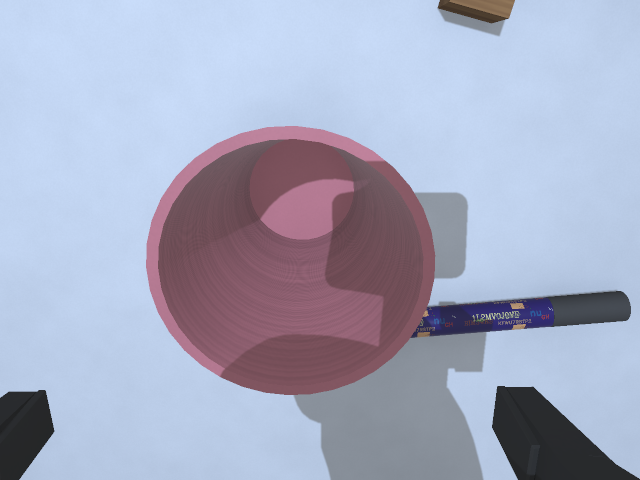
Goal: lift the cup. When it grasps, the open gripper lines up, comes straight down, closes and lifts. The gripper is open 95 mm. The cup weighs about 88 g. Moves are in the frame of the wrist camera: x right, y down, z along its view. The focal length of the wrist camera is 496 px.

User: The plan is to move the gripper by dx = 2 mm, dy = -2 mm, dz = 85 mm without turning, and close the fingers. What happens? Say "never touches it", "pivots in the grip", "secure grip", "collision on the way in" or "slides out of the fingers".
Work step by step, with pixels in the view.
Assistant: Open fingertips: (175, 329) and (421, 327)
Their height above the table: 79 mm
Way in: clear.
The fingers overlap it by 35 mm from their tips.
They meet a corner or a slope.
That's too steep for friction to hold.
Answer: slides out of the fingers
